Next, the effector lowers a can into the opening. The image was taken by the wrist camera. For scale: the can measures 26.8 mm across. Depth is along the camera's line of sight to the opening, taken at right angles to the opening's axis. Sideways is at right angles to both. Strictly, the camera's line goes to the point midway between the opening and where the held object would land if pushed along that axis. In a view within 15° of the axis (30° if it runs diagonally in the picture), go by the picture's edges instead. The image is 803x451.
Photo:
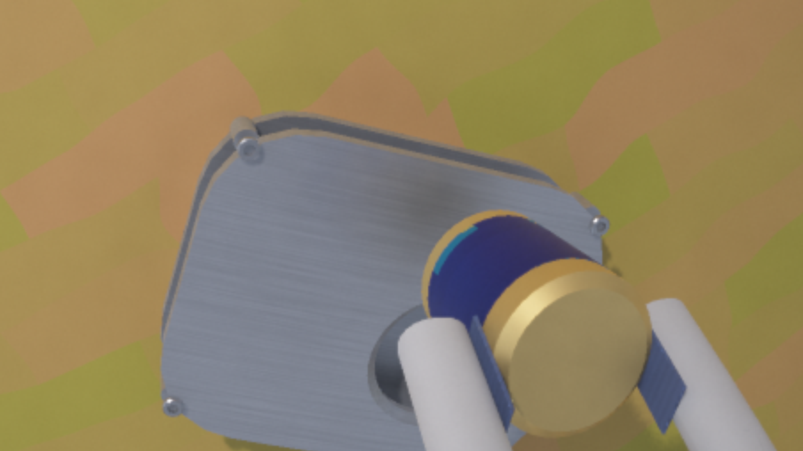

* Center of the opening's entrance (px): (441, 364)
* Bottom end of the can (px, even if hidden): (487, 277)
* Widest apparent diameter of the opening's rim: 133 px
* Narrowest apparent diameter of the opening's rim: 105 px
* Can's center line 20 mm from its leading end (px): (527, 313)
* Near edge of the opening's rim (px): (410, 318)
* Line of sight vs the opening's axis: 35°
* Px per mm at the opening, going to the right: 4.7
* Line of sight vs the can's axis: 28°
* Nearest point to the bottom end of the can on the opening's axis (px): (462, 404)
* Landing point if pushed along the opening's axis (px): (461, 243)
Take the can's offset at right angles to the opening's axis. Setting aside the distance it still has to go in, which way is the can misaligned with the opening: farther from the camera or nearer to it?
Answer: Nearer
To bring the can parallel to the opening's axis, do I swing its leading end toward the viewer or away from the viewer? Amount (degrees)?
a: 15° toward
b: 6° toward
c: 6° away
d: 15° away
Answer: b
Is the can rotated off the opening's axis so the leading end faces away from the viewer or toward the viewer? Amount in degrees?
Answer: Away, 6°
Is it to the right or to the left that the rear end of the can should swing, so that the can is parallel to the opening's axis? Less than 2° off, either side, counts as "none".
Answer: Left
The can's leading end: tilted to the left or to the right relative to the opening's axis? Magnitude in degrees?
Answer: Left, 4°
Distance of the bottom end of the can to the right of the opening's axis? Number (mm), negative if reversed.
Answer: 16.7
